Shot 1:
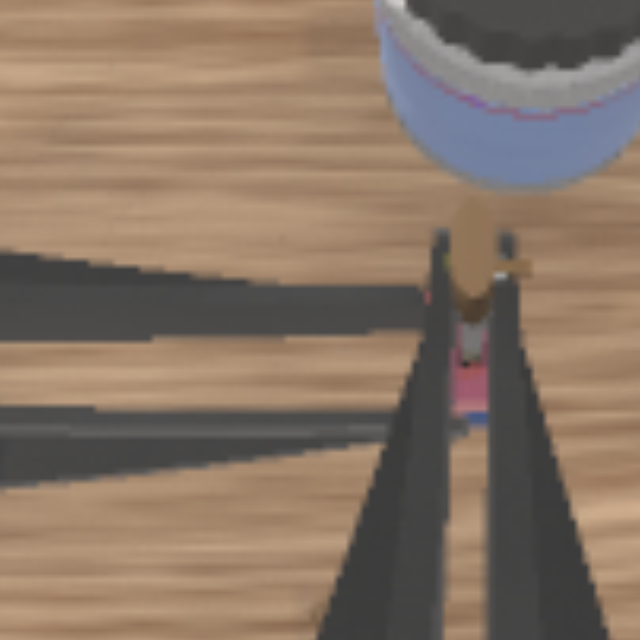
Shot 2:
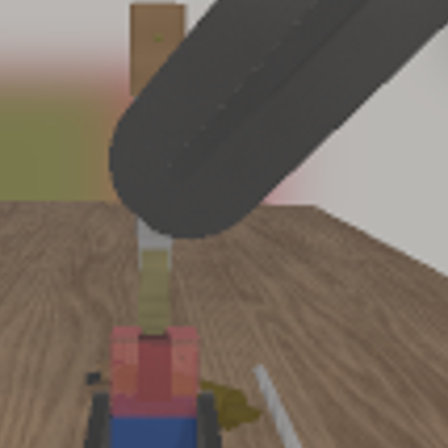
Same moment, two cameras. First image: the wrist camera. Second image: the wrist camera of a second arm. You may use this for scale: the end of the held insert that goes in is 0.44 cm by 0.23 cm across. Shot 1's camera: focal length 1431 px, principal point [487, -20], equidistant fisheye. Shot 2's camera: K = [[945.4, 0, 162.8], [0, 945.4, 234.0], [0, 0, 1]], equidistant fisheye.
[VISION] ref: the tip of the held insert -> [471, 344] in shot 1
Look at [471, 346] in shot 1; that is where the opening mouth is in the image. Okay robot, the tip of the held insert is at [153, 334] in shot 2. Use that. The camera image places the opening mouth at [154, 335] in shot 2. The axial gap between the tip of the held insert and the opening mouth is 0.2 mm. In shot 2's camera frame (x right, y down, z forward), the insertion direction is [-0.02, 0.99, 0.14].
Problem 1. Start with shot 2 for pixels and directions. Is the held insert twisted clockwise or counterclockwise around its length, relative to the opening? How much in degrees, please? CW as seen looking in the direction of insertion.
Hard to tell from this view: probably between 32° clockwise and 6° counterclockwise. I'd look again from closer, or from another side.

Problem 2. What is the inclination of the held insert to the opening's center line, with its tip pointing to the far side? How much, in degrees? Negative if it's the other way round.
0

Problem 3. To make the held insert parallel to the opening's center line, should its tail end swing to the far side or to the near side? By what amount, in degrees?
0°
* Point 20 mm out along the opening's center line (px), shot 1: [471, 314]
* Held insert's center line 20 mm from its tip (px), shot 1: [471, 312]
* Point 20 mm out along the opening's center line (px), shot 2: [156, 202]
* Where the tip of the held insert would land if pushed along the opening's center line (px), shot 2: [153, 335]
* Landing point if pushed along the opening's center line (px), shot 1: [471, 344]

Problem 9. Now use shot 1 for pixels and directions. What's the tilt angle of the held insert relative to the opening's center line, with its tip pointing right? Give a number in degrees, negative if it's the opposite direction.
0
